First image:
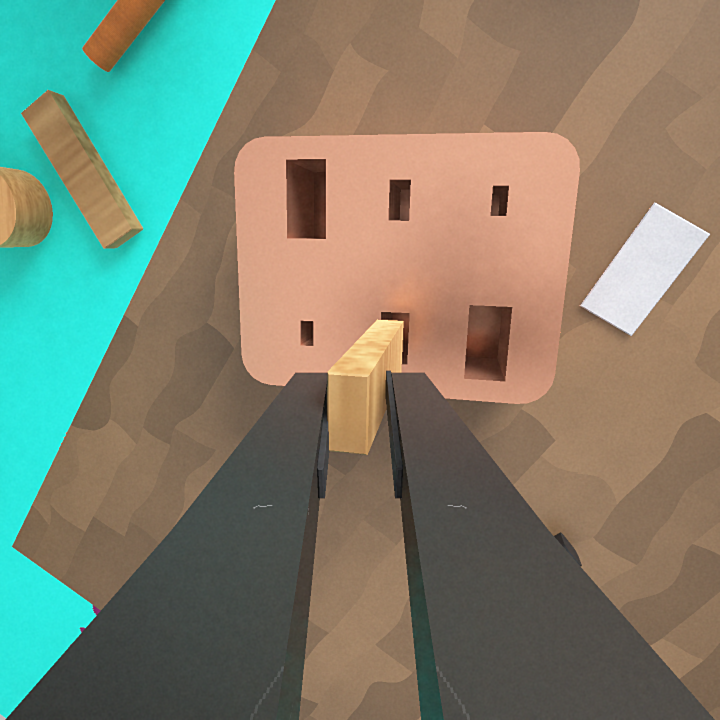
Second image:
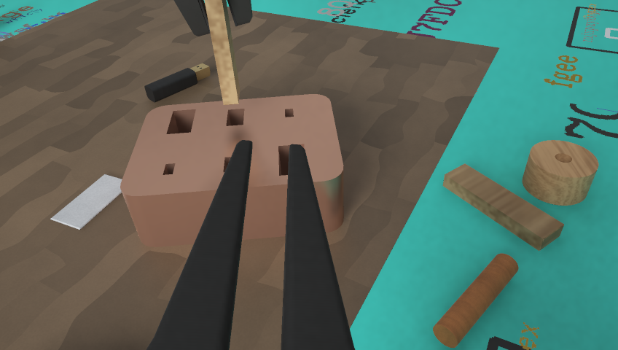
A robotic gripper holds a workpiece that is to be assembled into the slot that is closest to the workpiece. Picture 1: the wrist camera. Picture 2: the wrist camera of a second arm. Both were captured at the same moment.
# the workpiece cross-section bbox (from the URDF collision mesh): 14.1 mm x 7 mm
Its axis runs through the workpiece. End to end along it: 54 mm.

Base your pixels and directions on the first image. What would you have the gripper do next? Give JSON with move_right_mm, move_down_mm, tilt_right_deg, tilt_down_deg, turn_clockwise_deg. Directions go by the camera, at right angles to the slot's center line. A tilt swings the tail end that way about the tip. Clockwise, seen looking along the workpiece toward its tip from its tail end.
{"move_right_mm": -0.1, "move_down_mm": 0.1, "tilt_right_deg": 0, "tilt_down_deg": 0, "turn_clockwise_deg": 0}
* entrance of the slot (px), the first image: (394, 338)
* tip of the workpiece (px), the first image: (389, 345)
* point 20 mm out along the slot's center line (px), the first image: (384, 353)
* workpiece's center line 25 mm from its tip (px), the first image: (374, 369)
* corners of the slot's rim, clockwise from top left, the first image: (381, 311), (409, 313), (407, 364), (379, 362)
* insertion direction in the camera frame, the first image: [0.19, -0.24, 0.95]
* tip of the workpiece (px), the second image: (232, 97)
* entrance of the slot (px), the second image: (235, 117)
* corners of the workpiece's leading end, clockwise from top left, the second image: (225, 90), (240, 89), (238, 104), (223, 105)
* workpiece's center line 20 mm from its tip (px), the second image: (225, 58)
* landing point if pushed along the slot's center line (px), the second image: (235, 117)
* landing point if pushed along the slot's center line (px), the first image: (394, 338)
